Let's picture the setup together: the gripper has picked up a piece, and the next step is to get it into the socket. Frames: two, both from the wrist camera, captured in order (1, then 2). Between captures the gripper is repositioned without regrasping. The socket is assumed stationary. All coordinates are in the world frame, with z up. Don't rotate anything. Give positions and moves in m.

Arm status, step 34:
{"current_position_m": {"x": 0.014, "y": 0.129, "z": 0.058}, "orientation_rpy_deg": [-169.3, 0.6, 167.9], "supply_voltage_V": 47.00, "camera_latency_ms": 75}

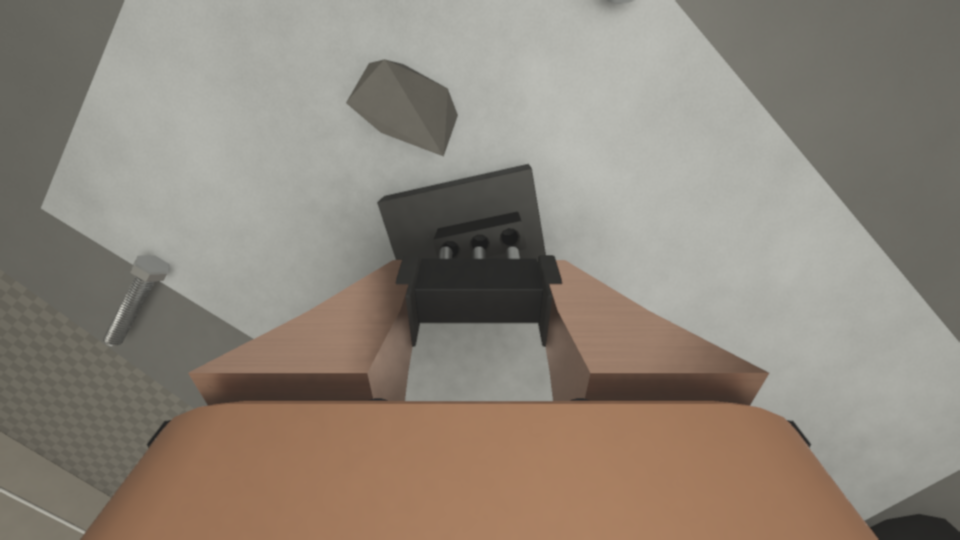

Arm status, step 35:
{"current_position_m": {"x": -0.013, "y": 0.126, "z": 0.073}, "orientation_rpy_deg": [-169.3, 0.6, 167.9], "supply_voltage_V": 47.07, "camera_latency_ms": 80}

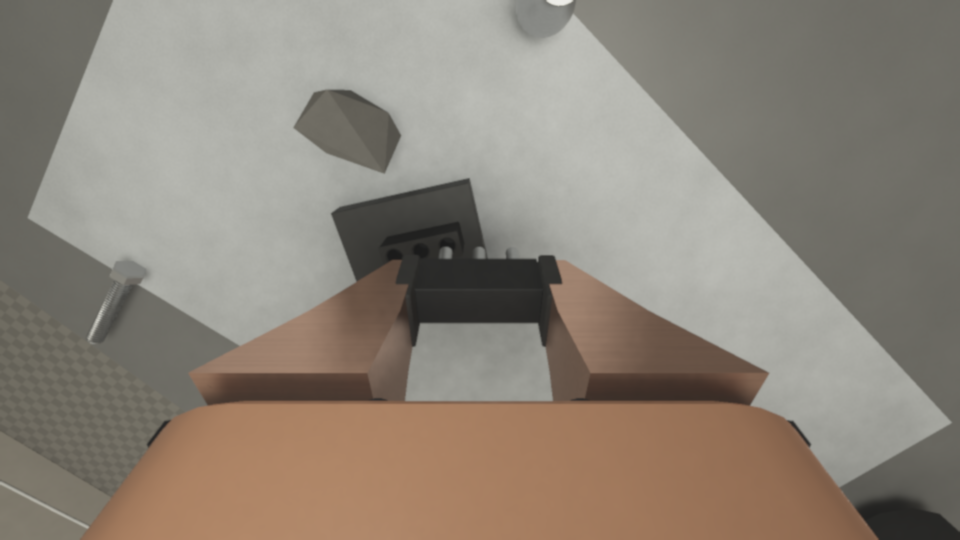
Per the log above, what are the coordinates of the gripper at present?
{"x": -0.013, "y": 0.126, "z": 0.073}
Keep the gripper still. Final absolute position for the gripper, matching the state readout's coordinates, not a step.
{"x": -0.013, "y": 0.126, "z": 0.073}
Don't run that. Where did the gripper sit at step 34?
{"x": 0.014, "y": 0.129, "z": 0.058}
